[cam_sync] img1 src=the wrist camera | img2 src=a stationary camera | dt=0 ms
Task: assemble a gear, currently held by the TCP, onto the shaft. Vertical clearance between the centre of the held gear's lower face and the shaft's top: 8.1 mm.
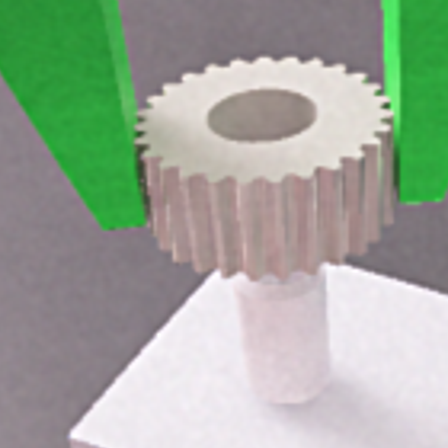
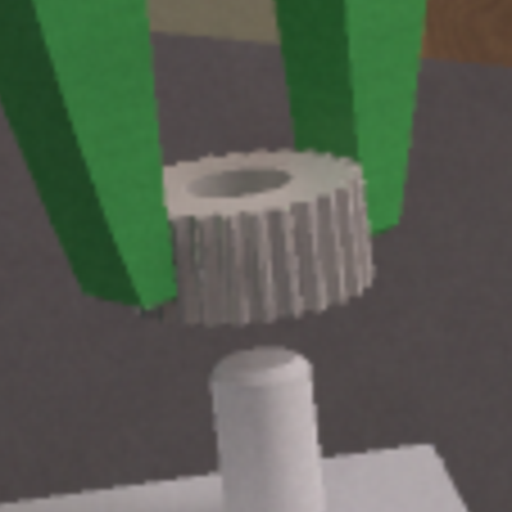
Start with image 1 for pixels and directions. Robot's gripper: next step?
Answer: It's lined up and straight, so slide it straight on.
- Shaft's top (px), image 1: (277,262)
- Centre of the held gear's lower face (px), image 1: (271,207)
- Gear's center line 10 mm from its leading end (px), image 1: (263,131)
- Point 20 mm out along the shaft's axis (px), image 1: (263,115)
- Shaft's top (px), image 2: (258,359)
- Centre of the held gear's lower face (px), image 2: (250,289)
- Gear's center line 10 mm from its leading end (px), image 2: (240,201)
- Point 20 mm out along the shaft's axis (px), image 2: (239,185)
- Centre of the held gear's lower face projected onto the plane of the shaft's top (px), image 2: (257,358)
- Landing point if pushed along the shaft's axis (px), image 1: (276,264)
